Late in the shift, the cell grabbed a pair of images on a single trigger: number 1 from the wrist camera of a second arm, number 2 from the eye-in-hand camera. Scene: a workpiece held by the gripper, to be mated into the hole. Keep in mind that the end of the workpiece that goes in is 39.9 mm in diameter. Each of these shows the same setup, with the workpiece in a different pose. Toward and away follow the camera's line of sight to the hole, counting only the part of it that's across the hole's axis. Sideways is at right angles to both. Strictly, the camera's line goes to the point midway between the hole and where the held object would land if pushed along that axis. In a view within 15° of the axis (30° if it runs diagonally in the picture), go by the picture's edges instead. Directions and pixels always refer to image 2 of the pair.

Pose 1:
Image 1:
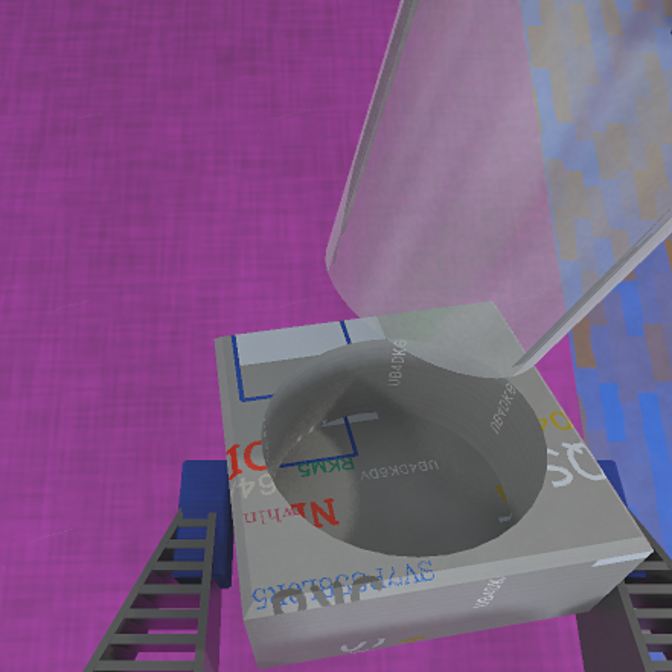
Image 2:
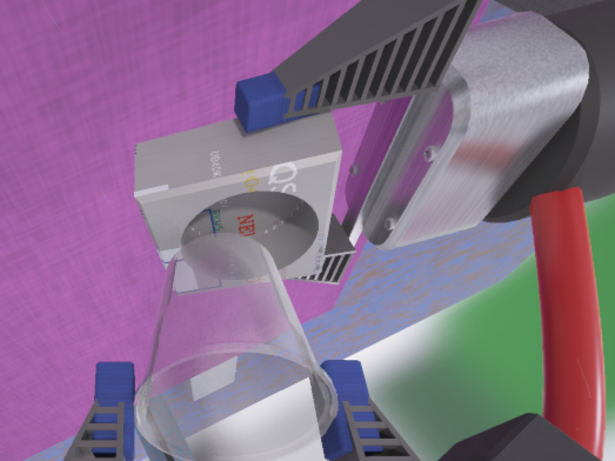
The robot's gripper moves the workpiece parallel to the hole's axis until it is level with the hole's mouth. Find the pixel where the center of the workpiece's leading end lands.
(215, 236)

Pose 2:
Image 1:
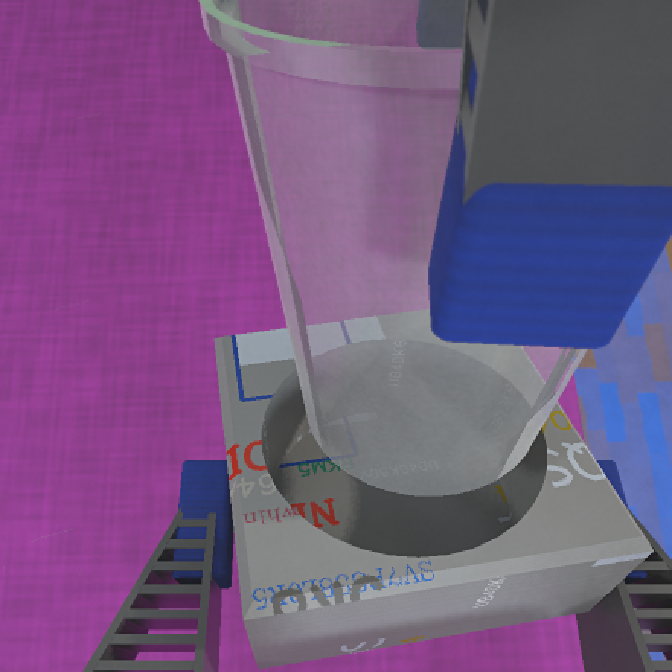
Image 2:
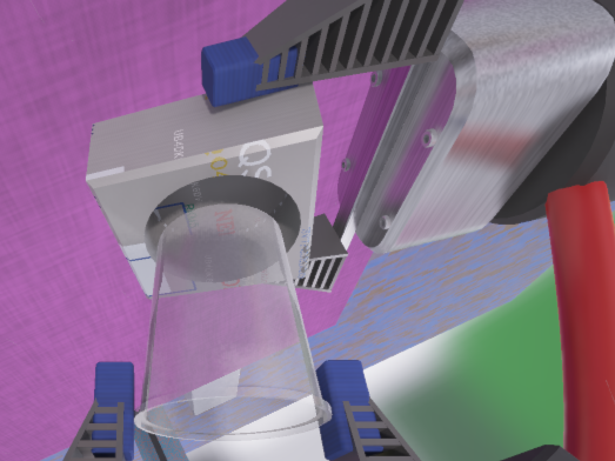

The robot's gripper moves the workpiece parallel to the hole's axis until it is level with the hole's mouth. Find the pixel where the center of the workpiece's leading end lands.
(217, 232)

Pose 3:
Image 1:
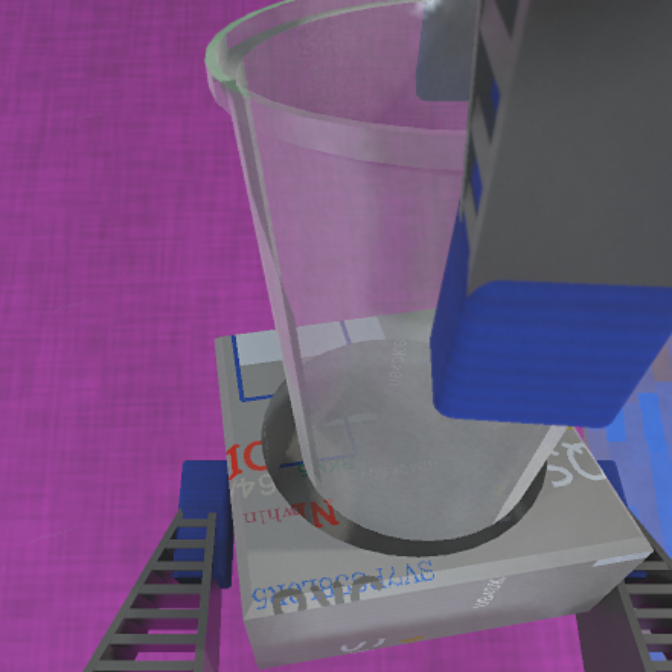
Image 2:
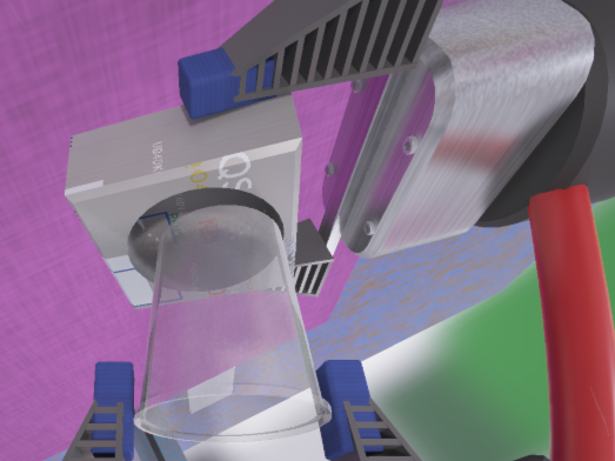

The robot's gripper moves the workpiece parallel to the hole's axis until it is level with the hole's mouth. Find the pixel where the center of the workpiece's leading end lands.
(218, 244)

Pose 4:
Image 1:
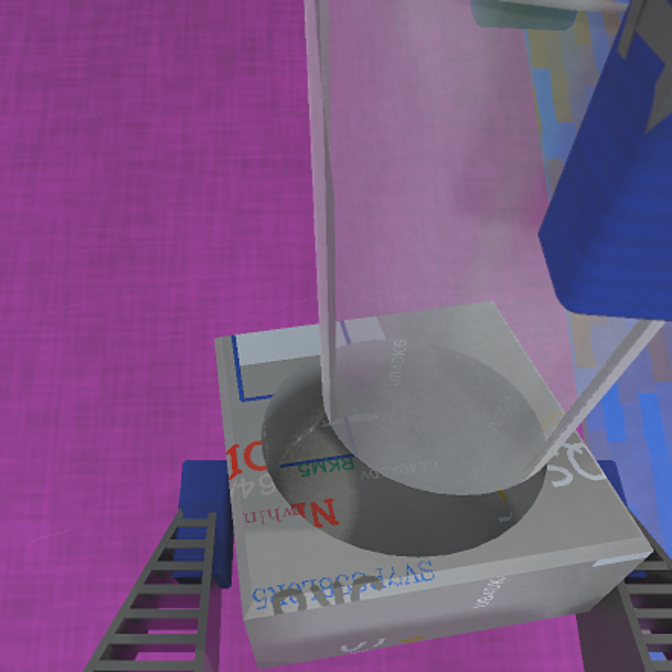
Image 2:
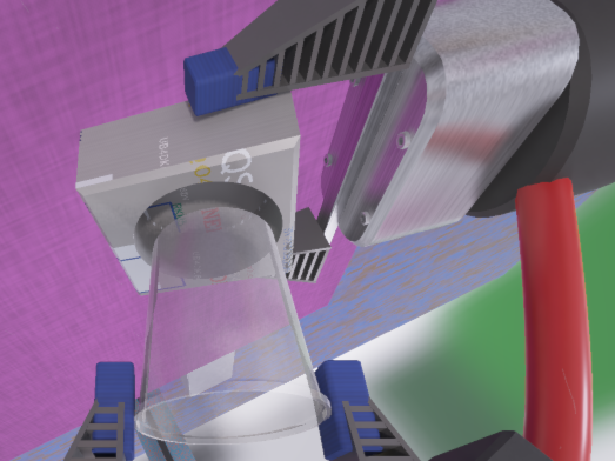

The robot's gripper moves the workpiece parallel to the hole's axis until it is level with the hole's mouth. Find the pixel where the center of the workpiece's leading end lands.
(210, 228)

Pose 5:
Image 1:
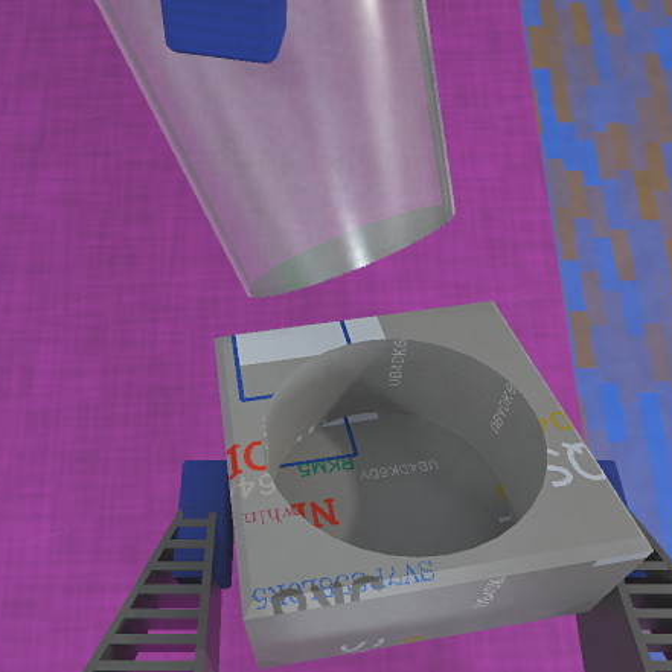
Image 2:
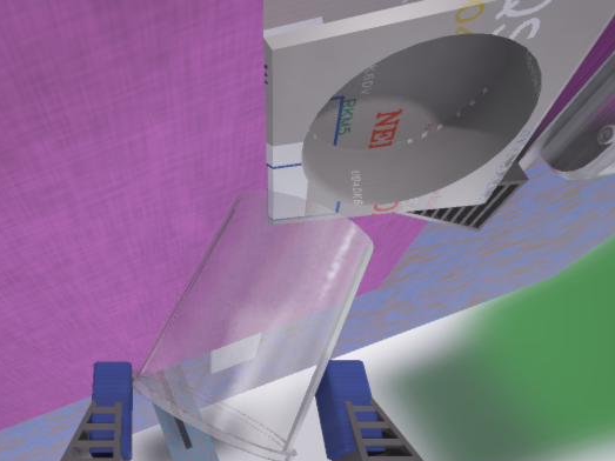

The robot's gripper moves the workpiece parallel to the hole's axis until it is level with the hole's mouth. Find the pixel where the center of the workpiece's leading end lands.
(296, 168)

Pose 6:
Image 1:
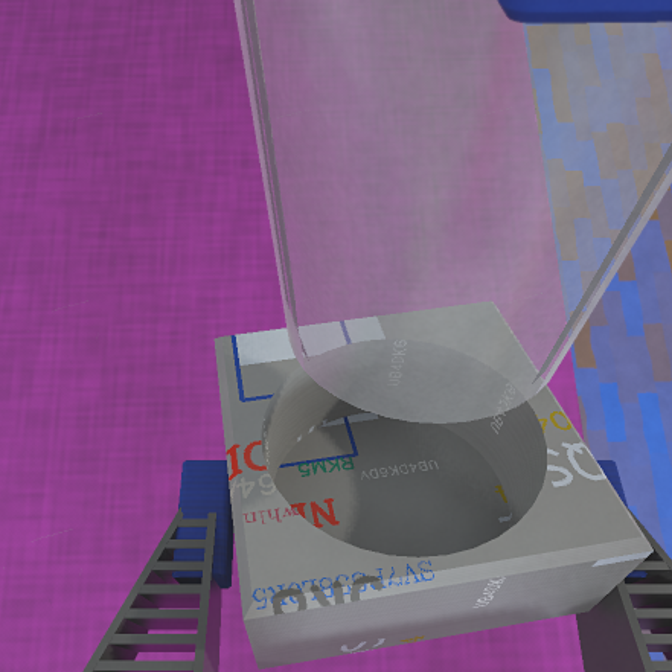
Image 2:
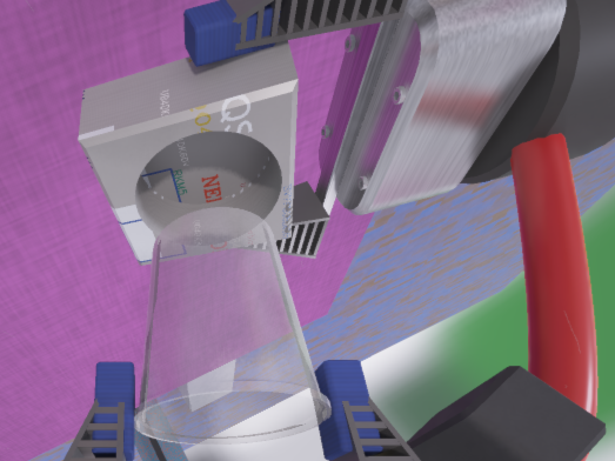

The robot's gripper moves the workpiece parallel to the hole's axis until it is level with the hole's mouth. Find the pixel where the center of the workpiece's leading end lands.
(206, 197)
